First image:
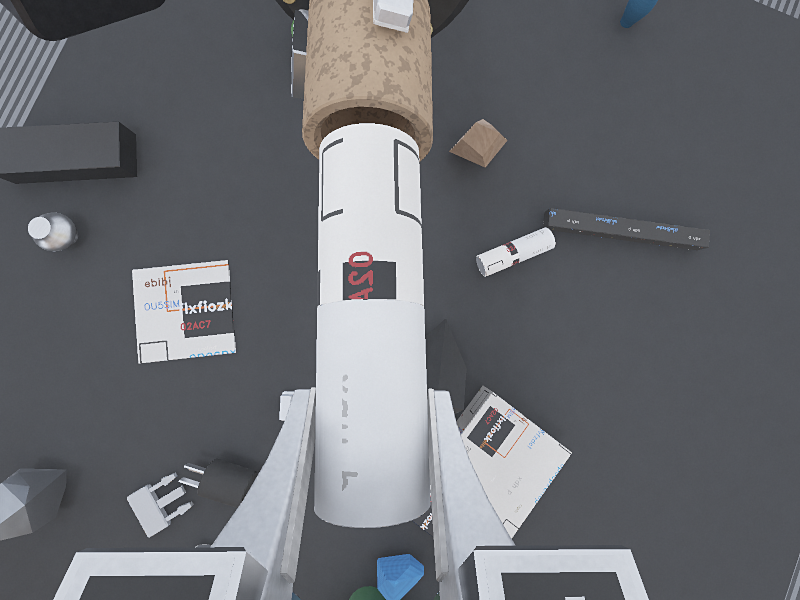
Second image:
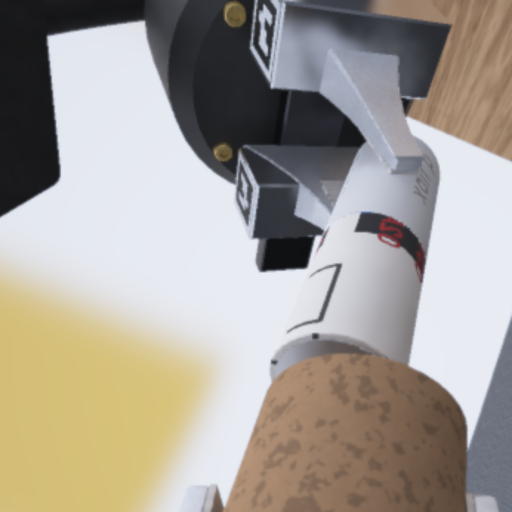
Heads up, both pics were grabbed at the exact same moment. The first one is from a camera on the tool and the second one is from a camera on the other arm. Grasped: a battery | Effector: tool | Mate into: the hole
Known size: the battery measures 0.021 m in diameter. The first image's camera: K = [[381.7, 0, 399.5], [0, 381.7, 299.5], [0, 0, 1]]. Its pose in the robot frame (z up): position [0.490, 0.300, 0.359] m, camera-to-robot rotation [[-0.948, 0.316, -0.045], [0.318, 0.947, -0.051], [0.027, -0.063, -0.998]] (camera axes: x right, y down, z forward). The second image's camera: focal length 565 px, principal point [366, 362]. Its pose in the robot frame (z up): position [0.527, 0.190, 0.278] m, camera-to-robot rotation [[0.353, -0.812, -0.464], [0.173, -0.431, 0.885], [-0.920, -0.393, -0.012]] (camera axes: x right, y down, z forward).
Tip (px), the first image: [369, 152]
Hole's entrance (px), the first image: [368, 143]
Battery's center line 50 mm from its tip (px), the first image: [372, 393]
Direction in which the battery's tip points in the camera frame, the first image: [-0.02, -0.99, 0.17]
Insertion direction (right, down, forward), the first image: [0.00, -0.98, 0.20]
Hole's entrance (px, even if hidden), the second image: [364, 423]
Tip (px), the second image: [335, 386]
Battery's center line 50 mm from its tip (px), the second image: [383, 217]
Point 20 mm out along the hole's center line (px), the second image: [382, 330]
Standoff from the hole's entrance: 5.7 mm
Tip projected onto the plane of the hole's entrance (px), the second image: [327, 415]
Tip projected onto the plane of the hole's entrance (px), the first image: [370, 128]

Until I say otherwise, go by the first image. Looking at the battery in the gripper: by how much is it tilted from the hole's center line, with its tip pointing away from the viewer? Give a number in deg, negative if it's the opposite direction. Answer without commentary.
-1

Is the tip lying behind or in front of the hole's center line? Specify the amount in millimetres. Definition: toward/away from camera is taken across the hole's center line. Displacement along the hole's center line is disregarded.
In front, 5.4 mm

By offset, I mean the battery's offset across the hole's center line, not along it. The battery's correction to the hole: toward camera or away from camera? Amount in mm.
Away from camera, 5.4 mm.

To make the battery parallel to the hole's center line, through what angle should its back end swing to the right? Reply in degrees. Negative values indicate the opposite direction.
-1

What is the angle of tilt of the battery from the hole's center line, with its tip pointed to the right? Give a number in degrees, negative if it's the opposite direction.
-1

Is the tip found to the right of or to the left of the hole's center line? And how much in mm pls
Right, 0.3 mm

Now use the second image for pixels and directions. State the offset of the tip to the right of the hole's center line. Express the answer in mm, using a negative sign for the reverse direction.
-5.4

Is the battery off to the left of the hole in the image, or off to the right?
It's off to the left.
